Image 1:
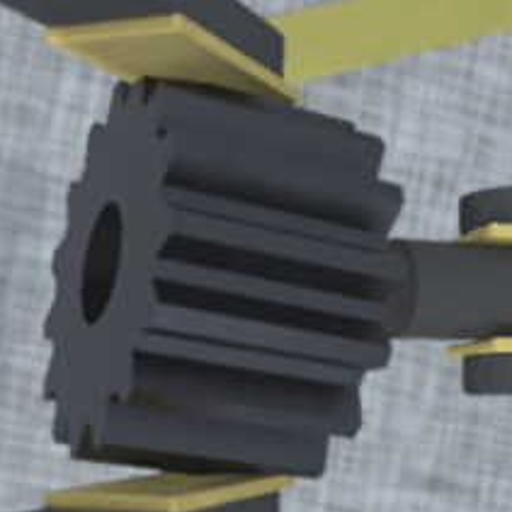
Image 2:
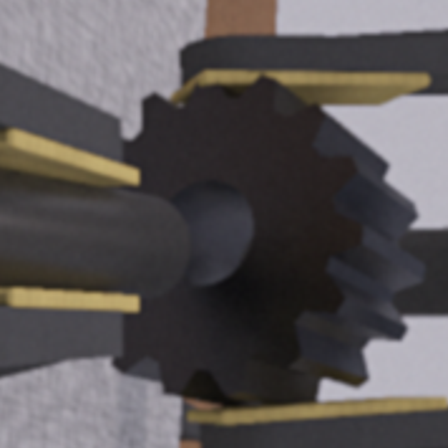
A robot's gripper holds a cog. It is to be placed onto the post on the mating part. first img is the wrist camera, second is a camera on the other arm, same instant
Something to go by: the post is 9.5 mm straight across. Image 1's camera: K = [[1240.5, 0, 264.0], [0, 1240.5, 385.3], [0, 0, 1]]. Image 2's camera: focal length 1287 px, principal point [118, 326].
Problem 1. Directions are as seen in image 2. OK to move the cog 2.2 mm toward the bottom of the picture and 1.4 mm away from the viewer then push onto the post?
No. Swing the cog's tail end 8.0° toward the top of the picture and 2.7° away from the viewer, pivoting on its leading end. Then make that move, and slide it straight on.
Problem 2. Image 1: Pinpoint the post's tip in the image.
[392, 288]
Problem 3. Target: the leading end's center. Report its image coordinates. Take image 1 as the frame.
[308, 304]
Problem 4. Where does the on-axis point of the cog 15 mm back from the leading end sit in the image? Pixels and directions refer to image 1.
[150, 273]
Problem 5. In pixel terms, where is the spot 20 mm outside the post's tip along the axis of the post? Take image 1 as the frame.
[189, 280]
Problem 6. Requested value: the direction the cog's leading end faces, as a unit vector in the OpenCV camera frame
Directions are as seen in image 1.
[0.90, 0.15, 0.41]
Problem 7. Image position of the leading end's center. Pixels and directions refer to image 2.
[204, 232]
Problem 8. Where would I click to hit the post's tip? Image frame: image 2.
[144, 247]
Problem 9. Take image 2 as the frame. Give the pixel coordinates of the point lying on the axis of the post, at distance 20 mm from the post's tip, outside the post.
[231, 257]
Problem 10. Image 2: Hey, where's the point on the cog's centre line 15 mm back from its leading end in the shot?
[265, 261]
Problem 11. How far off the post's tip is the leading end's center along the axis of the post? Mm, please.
9.4 mm
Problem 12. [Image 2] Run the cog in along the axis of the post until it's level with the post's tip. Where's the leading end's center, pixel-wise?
[160, 225]
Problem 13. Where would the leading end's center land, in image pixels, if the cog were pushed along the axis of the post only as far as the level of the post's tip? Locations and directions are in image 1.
[402, 307]
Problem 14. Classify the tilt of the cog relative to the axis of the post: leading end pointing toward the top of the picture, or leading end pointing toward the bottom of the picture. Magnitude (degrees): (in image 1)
Down, 8.4°
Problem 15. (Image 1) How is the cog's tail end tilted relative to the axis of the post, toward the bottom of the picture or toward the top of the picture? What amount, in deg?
Up, 8.4°
